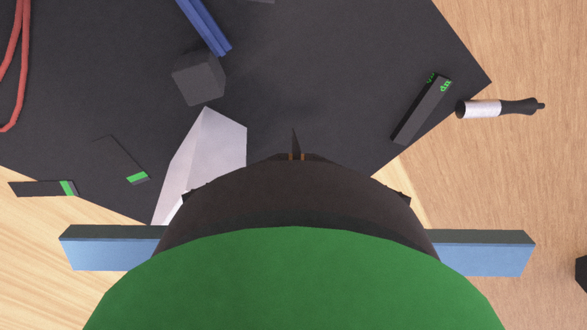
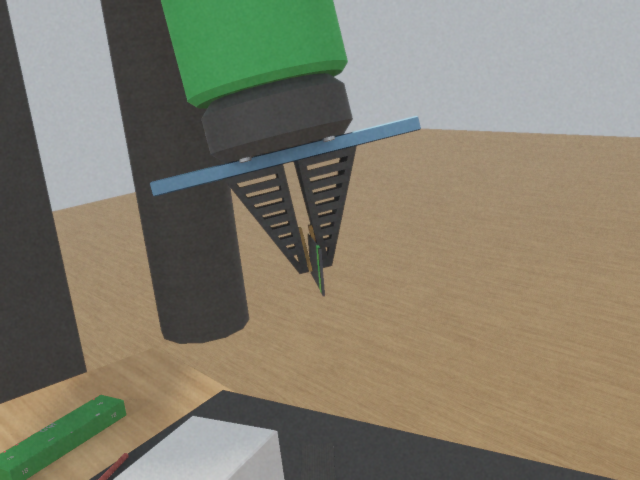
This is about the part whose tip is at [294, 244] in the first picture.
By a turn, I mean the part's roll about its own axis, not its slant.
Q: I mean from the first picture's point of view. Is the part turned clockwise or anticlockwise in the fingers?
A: Anticlockwise
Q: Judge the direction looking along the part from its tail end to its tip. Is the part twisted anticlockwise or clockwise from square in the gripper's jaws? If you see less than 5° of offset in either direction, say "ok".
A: Anticlockwise
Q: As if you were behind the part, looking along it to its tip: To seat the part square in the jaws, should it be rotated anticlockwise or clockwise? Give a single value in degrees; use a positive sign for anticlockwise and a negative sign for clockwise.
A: -9
